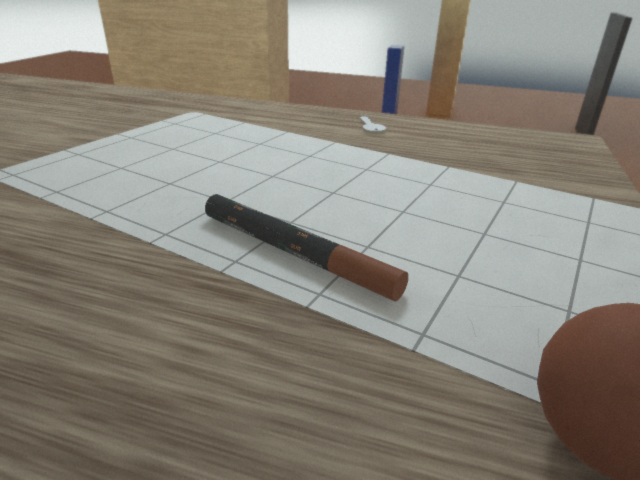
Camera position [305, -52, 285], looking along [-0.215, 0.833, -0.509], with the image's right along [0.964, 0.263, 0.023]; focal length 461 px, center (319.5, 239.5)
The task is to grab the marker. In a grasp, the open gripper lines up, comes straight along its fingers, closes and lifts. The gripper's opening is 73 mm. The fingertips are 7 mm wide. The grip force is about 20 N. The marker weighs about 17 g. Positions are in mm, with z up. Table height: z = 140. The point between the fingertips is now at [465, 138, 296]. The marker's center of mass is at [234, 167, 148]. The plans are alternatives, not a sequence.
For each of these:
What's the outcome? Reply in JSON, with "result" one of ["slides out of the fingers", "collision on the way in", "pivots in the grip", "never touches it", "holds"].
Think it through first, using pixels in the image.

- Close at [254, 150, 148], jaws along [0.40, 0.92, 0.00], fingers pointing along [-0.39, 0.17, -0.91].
Open fingertips: [273, 294] and [359, 237]
Their height above the table: 8 mm
Way in: clear.
The fingers overlap it by 11 mm from their tips.
Width at the pads: 15 mm
Once gripped, the pads press on it about 5° from head-on.
Weight: about 17 g
Center of mass: [295, 240]
The pads can hold that.
Answer: {"result": "holds"}

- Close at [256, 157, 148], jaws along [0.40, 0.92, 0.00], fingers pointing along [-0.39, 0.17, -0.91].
Open fingertips: [283, 285] and [365, 231]
Their height above the table: 8 mm
Way in: clear.
The fingers overlap it by 10 mm from their tips.
Width at the pads: 15 mm
Once gripped, the pads press on it head-on.
Weight: about 17 g
Center of mass: [295, 240]
The pads can hold that.
Answer: {"result": "holds"}

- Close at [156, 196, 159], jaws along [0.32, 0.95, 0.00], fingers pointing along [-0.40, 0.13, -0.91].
Open fingertips: [149, 207] and [233, 170]
Their height above the table: 19 mm
Way in: clear.
Between the pads: nothing. They close 10 mm to the side of it.
Answer: {"result": "never touches it"}
